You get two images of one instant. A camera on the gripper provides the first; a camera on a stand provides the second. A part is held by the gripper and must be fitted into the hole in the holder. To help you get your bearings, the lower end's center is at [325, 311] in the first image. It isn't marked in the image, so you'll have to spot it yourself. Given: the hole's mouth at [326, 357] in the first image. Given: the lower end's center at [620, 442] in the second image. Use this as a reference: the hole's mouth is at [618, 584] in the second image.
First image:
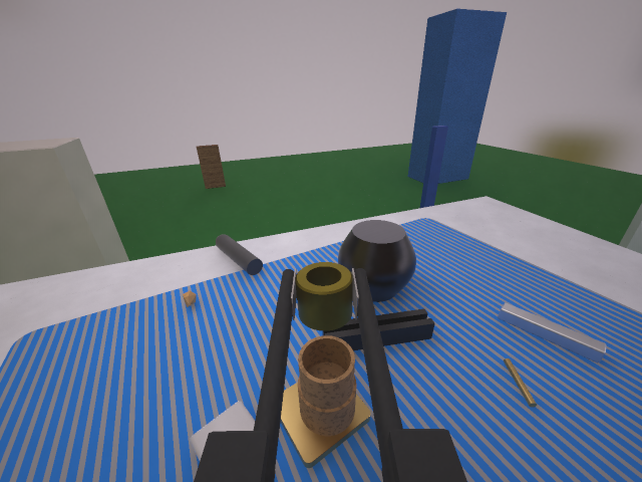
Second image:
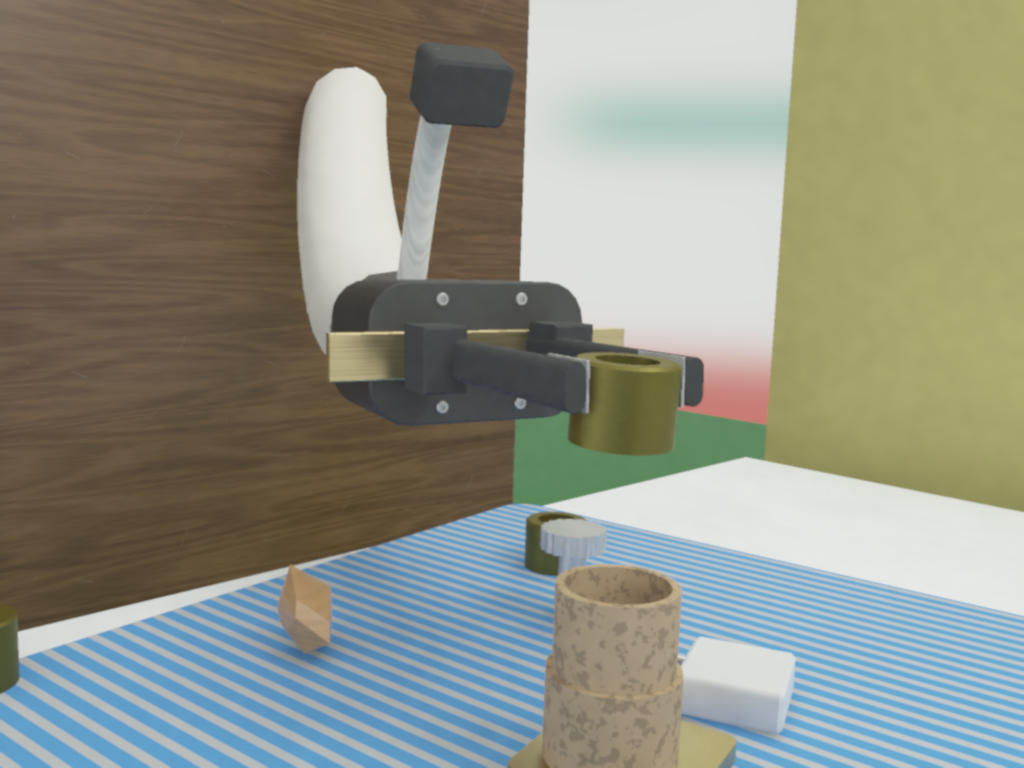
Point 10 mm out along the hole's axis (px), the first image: [326, 347]
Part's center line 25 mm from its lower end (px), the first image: [323, 275]
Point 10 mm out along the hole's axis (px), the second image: [619, 552]
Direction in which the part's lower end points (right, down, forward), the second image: [-0.07, 0.98, 0.17]
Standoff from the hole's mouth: 43.3 mm
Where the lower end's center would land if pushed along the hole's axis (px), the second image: [613, 581]
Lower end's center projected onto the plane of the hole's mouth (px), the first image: [326, 361]
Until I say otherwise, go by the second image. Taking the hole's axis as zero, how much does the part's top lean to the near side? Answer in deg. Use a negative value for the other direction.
1
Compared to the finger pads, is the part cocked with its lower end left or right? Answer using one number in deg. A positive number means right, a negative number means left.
-2
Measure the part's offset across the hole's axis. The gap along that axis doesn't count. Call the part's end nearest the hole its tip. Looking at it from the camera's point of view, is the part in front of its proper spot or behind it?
behind
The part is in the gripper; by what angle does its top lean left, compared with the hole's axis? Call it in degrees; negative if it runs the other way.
-2
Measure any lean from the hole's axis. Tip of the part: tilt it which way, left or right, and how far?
2° to the right
